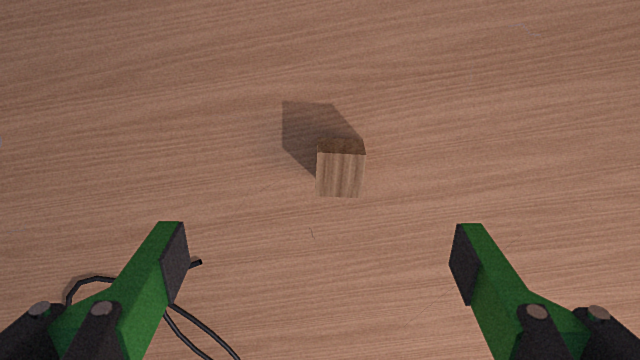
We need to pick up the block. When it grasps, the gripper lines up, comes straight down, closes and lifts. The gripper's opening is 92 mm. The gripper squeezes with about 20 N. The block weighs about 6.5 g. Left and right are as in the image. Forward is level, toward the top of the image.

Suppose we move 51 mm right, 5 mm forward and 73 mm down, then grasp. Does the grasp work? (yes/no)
no

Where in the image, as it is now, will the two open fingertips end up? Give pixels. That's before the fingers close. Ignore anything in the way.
(330, 144) and (513, 145)
